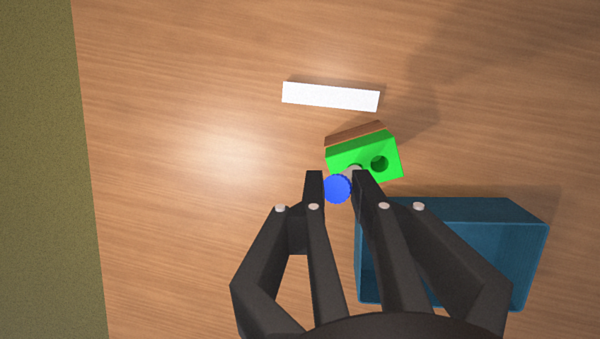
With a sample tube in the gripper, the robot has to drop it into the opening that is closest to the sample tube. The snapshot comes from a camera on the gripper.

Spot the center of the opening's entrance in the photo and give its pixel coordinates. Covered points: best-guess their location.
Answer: (355, 171)
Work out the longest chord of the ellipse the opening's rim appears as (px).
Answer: 18 px
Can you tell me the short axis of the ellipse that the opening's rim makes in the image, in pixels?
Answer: 16 px
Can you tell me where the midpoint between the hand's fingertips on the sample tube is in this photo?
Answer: (336, 185)
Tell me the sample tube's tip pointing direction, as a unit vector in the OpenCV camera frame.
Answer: [0.36, -0.12, 0.92]
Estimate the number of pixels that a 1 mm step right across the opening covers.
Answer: 1.2
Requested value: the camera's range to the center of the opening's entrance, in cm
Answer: 22.8 cm
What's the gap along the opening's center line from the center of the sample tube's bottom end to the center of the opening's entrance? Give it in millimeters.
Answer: 13 mm
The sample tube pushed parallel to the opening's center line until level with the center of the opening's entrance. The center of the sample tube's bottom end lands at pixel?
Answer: (353, 168)
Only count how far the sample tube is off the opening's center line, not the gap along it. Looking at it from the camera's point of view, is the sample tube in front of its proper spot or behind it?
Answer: front
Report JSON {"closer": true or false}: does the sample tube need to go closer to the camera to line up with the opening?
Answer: {"closer": false}
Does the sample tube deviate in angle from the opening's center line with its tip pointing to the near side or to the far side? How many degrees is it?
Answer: far side, 15.6°
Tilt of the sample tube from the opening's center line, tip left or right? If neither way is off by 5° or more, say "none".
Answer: right
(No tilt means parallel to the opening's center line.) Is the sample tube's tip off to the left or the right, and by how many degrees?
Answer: The right, 10.5°
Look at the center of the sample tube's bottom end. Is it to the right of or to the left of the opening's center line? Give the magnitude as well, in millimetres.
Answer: left, 1 mm
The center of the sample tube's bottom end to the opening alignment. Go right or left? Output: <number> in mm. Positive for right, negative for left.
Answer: 1
